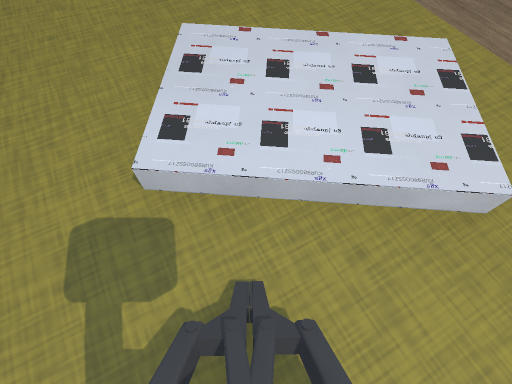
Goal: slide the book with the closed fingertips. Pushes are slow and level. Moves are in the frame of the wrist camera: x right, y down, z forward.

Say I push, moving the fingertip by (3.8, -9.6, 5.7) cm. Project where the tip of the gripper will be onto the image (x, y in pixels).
(308, 112)

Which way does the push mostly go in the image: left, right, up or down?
up

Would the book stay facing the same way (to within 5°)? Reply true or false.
true

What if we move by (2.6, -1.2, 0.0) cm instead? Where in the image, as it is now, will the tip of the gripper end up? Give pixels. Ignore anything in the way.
(306, 263)
